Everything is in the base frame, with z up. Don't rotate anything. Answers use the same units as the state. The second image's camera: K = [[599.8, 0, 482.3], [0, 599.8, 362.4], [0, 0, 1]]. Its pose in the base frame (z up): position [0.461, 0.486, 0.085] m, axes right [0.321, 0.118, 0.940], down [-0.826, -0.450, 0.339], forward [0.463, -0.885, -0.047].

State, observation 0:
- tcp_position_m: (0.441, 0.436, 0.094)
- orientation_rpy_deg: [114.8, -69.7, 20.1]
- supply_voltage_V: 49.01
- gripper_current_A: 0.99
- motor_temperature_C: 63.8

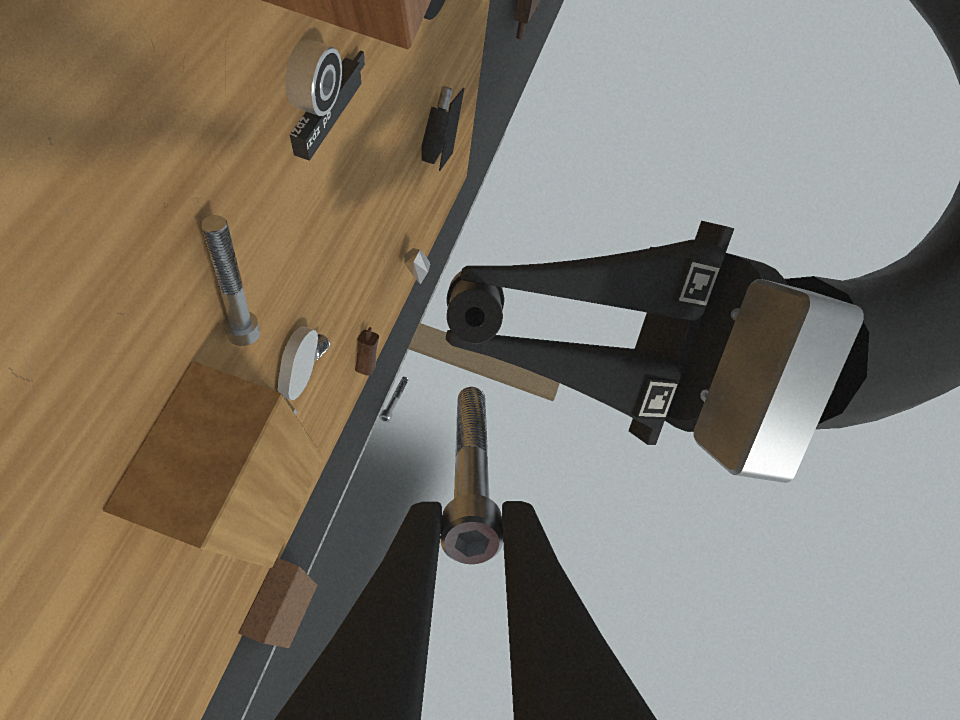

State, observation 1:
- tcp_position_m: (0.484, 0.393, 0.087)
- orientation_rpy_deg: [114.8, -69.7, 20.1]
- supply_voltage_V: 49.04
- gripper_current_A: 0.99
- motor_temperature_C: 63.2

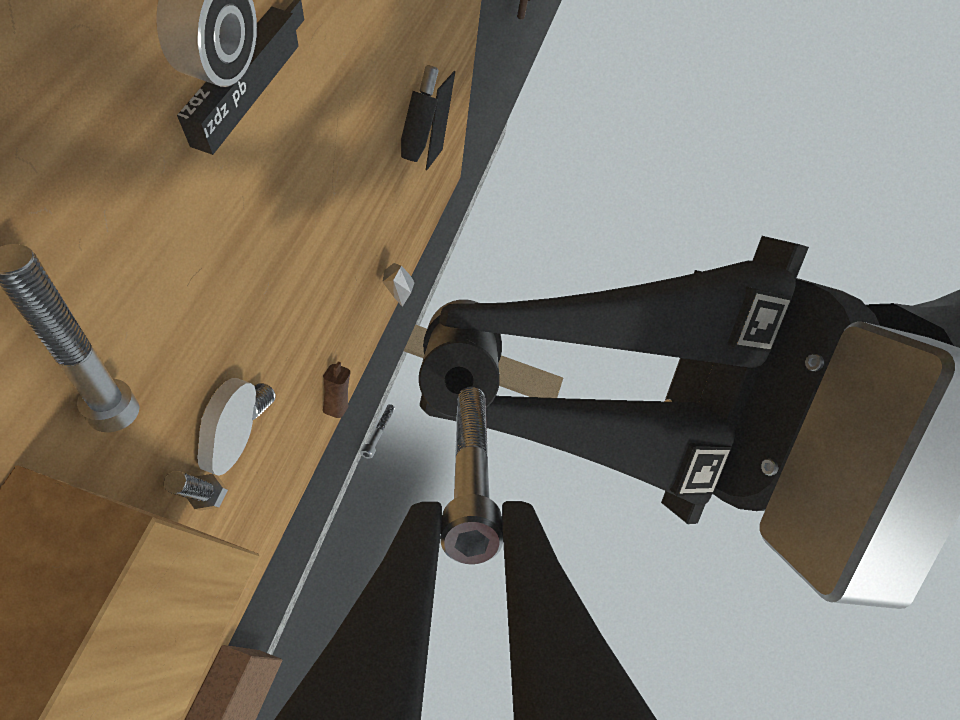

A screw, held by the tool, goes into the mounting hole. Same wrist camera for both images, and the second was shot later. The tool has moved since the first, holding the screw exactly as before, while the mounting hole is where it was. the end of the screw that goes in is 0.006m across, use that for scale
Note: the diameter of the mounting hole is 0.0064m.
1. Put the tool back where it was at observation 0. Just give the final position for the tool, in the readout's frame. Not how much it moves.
(0.441, 0.436, 0.094)
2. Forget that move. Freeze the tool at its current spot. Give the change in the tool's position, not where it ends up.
(0.000, 0.000, 0.000)
